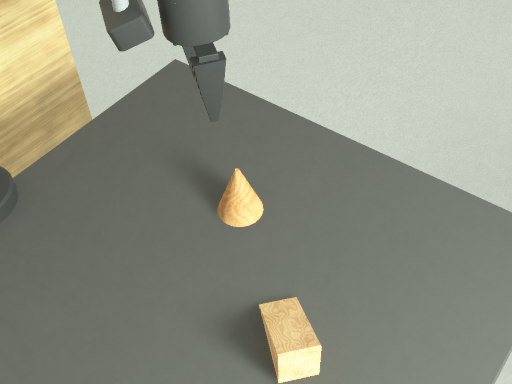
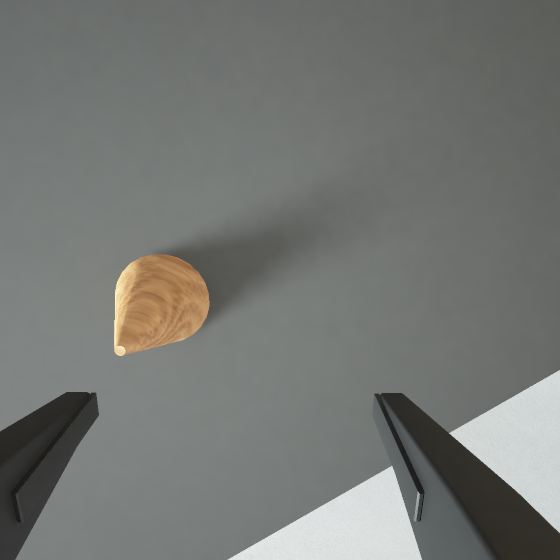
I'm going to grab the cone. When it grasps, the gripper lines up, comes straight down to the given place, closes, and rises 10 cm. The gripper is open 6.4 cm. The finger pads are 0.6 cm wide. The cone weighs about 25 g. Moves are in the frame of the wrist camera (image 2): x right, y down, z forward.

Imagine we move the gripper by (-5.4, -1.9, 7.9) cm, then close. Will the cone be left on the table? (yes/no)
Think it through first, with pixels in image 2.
Open fingertips: (57, 301) and (206, 303)
Their height above the table: 3.6 cm
Way in: clear.
The fingers overlap it by 0.8 cm from their tips.
They meet a corner or a slope.
That's too steep for friction to hold.
Answer: yes
